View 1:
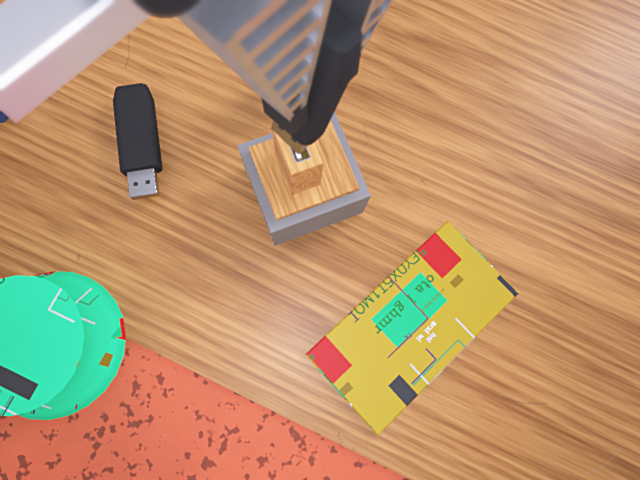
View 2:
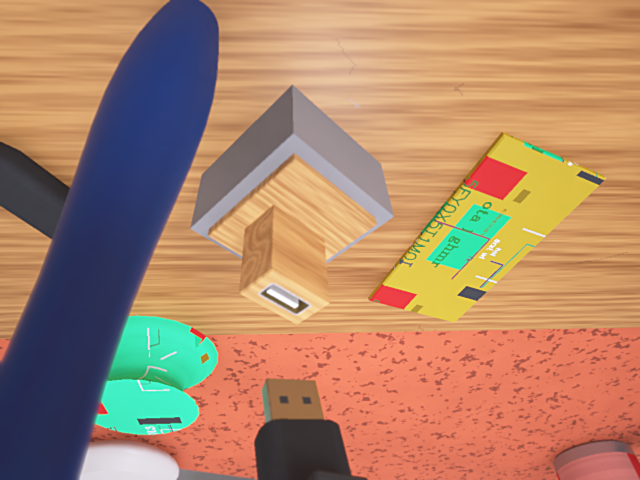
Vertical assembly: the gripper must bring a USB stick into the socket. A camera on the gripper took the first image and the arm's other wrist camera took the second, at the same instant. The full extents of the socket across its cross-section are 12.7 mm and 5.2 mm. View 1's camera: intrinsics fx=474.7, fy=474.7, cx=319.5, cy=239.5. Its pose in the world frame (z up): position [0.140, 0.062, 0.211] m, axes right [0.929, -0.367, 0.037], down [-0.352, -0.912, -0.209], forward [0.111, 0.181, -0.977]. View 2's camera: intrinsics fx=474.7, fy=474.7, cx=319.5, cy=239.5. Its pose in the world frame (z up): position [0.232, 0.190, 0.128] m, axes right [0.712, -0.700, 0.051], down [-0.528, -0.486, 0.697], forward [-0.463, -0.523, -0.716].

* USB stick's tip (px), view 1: (289, 137)
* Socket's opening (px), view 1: (297, 144)
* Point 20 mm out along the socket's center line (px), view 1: (296, 118)
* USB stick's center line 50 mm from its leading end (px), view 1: (325, 31)
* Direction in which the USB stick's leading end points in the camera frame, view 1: [-0.21, 0.24, 0.95]
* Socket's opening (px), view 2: (285, 299)
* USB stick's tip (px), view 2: (288, 384)
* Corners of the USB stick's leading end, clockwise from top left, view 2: (266, 377), (316, 379), (310, 391), (260, 389)
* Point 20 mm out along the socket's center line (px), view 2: (285, 371)
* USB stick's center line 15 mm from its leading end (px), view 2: (299, 445)
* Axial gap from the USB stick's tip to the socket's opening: 19.6 mm
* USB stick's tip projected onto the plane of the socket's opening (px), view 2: (288, 315)
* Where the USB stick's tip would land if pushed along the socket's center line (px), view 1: (290, 160)

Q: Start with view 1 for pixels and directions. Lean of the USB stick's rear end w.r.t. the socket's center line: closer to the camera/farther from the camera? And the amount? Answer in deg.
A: Farther, 1.9°

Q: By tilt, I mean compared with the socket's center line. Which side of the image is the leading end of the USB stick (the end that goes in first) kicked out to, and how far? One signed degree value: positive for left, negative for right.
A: 10.4°

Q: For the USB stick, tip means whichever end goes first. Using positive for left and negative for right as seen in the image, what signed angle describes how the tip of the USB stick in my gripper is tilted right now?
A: 10.4°

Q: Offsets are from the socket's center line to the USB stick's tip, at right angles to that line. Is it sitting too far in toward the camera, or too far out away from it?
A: Too far in toward the camera

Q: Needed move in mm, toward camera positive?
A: -6.2 mm

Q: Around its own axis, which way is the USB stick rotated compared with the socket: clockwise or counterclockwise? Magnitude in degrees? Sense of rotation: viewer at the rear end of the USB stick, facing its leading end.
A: Counterclockwise, 25.5°

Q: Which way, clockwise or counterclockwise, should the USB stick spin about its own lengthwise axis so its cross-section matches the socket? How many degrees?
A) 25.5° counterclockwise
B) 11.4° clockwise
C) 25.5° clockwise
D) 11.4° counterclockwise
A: C
